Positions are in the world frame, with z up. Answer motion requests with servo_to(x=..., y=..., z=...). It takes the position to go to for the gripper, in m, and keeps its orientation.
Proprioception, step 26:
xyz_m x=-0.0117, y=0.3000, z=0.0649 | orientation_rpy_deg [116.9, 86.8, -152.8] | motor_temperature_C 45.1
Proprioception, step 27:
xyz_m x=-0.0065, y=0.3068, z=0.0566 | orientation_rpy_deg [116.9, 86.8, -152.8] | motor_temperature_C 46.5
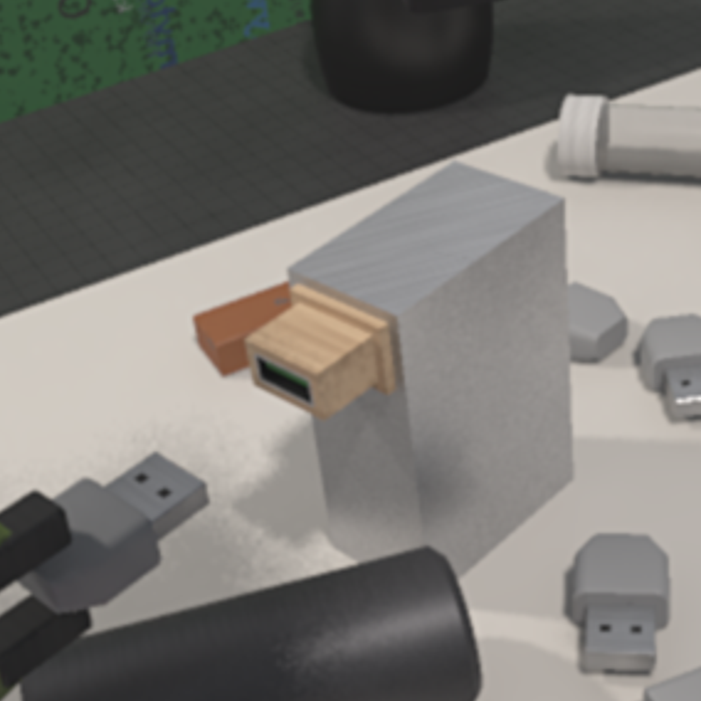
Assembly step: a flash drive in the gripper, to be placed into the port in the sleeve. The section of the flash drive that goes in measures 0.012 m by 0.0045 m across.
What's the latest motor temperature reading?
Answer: 46.5 C
